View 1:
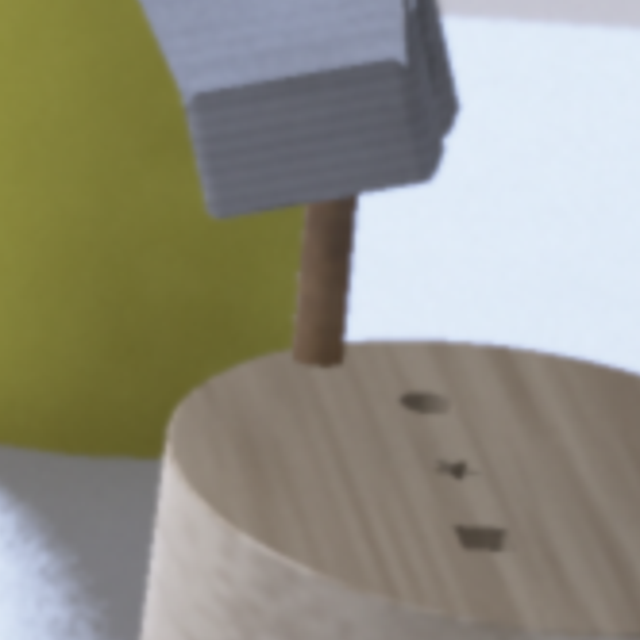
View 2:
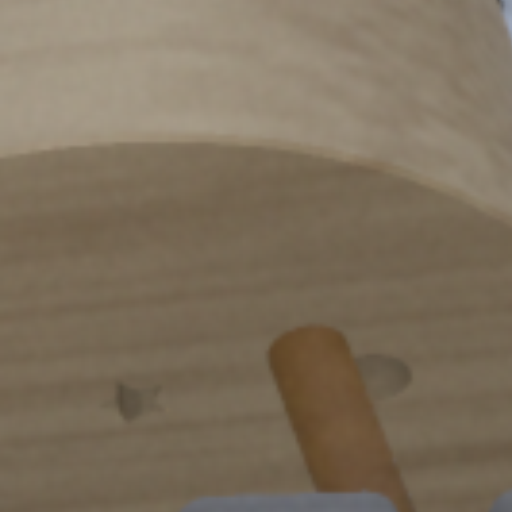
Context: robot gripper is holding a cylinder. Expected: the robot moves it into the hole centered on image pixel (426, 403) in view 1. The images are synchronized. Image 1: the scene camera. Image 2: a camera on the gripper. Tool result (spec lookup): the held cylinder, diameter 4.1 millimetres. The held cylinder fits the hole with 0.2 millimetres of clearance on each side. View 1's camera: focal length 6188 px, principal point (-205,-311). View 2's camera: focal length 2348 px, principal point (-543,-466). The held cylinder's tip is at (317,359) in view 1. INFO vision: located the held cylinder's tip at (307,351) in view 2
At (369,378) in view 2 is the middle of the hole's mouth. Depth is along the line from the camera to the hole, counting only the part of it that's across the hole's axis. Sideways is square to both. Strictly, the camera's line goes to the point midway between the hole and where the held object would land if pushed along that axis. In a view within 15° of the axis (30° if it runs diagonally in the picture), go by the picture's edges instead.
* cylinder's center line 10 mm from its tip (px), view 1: (328,240)
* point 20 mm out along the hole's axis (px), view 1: (459,176)
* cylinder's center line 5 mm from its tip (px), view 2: (339,435)
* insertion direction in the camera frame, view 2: [0.08, -0.59, 0.80]
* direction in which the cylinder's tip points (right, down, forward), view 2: [-0.02, -0.55, 0.83]
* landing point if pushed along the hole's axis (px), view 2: (288,273)
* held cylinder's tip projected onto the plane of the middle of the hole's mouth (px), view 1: (310,413)
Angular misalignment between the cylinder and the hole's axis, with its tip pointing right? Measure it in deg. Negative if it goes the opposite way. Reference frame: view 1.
+2
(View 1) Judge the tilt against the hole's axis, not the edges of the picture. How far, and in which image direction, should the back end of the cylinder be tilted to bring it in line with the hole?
2° to the right
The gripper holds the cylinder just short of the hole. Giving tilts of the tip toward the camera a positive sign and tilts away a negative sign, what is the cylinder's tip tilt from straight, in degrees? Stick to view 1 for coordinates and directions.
+6°
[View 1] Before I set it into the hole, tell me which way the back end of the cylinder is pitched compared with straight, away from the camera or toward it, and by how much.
Away from the camera by 6°
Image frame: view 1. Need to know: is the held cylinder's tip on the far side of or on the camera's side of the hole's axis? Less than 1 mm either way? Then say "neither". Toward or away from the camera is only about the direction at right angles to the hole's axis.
camera's side
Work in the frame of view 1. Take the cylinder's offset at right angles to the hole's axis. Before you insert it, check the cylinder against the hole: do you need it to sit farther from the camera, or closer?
Farther
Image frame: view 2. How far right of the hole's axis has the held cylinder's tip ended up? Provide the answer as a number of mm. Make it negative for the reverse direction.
-2.8
